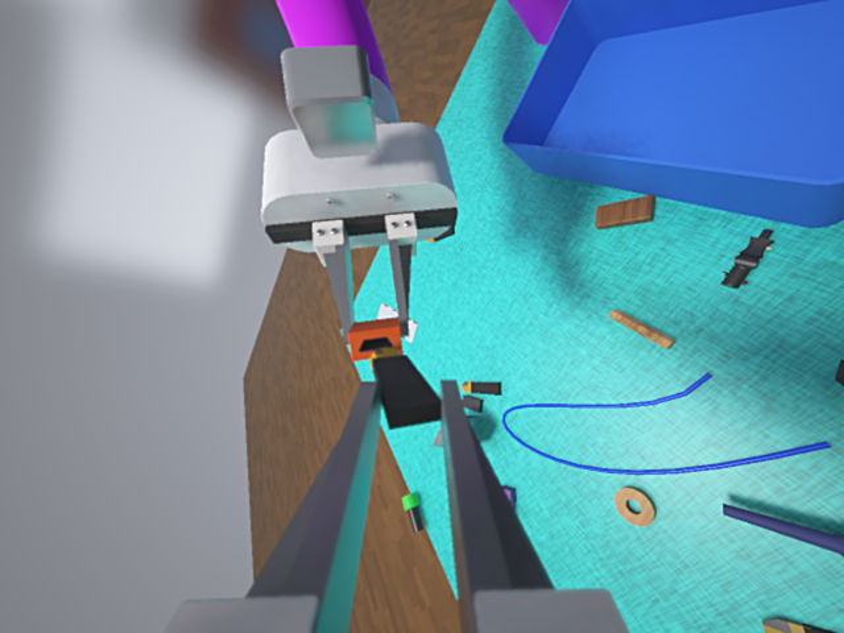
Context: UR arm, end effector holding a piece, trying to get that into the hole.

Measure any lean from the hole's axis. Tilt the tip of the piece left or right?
Right

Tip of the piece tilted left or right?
Left

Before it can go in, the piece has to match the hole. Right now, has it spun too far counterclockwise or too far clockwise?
clockwise

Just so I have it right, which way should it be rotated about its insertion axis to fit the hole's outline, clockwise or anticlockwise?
Anticlockwise

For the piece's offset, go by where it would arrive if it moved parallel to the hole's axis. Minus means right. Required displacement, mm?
4 mm

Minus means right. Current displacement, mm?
-4 mm

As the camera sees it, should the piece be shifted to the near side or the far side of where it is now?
the near side
